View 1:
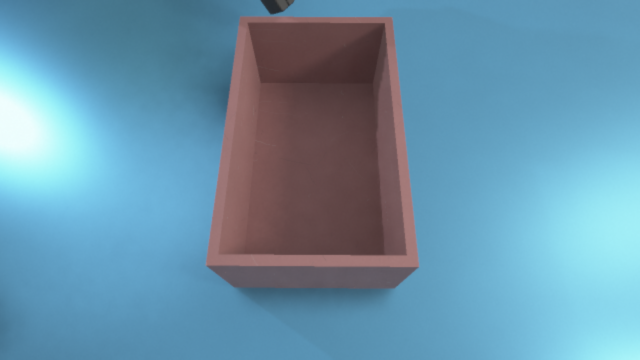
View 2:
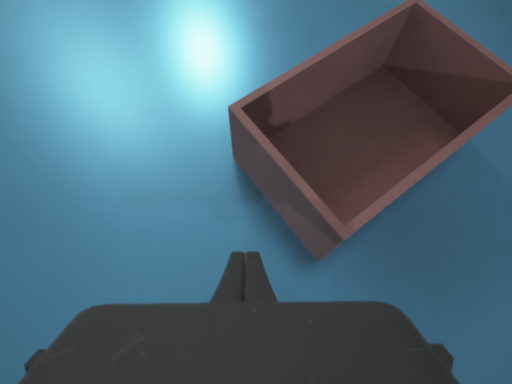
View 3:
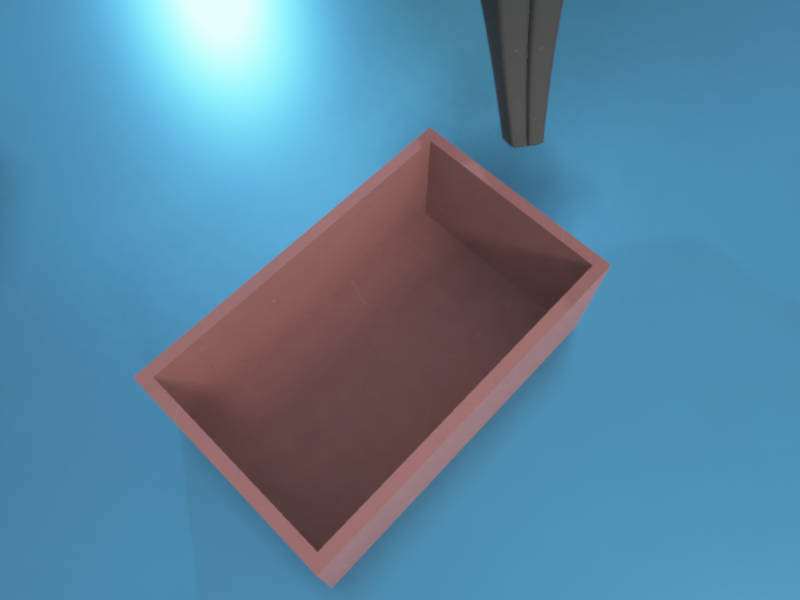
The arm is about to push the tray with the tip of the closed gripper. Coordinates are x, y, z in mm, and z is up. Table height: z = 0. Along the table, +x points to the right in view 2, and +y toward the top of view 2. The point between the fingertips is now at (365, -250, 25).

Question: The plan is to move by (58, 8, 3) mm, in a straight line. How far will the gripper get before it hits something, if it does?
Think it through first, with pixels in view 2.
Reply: Path of the gripper's tip: (245, 265) to (378, 245)
Height above the table: 25 mm to 28 mm
After 29 mm, a finger hits the tray at (327, 242).
Answer: About 29 mm
